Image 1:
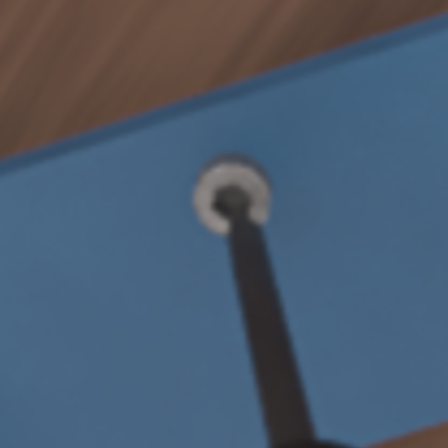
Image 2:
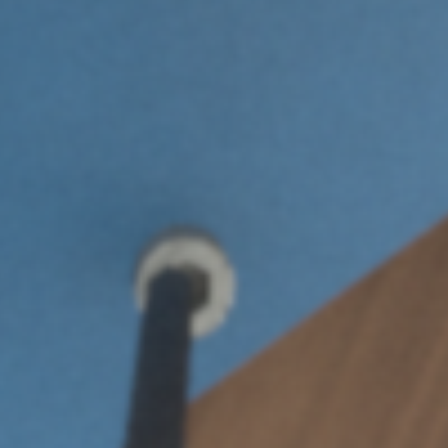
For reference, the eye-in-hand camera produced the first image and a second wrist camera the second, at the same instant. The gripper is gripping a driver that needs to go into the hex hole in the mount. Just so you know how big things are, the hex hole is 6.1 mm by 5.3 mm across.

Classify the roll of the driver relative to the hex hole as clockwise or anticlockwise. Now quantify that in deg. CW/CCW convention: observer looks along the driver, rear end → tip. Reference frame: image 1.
Anticlockwise, 2°

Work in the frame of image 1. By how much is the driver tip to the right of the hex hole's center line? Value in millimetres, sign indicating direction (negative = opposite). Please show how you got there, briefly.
Tip at (243, 232), hex hole at (231, 202)
Gap along the axis ≈ 6.0 mm
Pushed straight in, it lands at (245, 216)
Its miss has a component of 15.0 px to the right
Scale that way ≈ 7.31 px/mm
Offset = 15.0 / 7.31 = 2.1 mm
Final answer: +2.1

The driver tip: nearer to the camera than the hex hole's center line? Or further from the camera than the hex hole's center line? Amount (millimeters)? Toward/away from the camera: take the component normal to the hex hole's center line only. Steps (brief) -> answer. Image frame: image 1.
Image 1: tip at (243, 232), hex hole at (231, 202)
Image 2: tip at (170, 290), hex hole at (186, 290)
Let g be the gap along the axis, d the offset away from image 1's camera, and s the offset to the right in image 1
s ≈ 2.1 mm
In image 1 it looks 3.7 mm out along the axis: 0.34 g + 0.94 d - 0.01 s = 3.7
In image 2 it looks -0.7 mm out along the axis: 0.25 g - 0.93 d - 0.27 s = -0.7
Solving: g = 6.1 mm, d = 1.8 mm
Final answer: Further, 1.8 mm

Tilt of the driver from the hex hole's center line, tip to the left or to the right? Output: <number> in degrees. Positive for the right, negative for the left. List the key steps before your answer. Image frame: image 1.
Tip at (243, 232)
50 mm back along its center line: (281, 394)
If it were straight, that would be at (227, 393)
The difference has a component of 54.1 px to the right
At about 9.19 px/mm, that's 54.1 / 9.19 = 5.9 mm
Its rear end leans asin(5.9 / 50) = 7° that way, so its tip points to the left
Final answer: -7
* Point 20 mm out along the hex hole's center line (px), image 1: (225, 255)
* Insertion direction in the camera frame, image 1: [-0.08, -0.46, 0.89]
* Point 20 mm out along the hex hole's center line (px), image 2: (205, 340)
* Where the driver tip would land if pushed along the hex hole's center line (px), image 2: (165, 275)

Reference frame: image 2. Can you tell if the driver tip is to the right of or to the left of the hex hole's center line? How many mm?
Left, 2.3 mm

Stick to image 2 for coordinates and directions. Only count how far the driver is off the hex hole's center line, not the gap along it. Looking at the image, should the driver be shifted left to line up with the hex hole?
No
